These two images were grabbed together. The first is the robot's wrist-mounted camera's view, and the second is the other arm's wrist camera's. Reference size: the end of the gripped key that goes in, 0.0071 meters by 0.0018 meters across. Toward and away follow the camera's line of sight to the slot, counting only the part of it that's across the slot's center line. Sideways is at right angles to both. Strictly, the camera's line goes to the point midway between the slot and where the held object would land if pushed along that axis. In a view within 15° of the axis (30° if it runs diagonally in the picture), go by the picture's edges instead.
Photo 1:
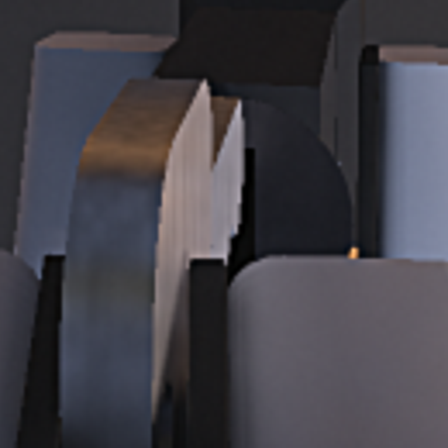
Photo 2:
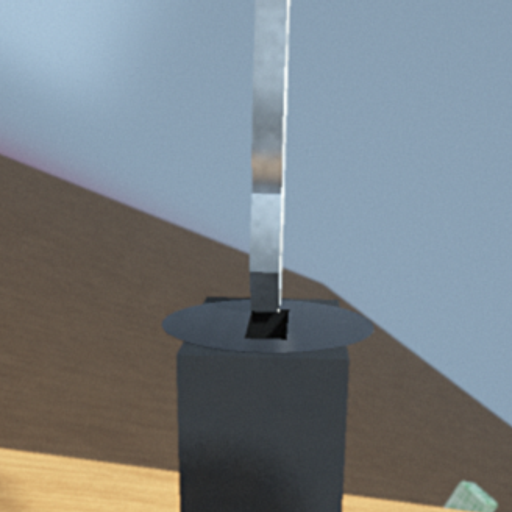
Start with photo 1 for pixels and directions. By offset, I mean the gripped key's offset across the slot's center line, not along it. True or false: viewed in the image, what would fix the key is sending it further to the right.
True

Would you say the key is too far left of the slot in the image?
Yes

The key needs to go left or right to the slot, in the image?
Right

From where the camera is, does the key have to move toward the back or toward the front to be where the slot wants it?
back

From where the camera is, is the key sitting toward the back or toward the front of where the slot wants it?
front
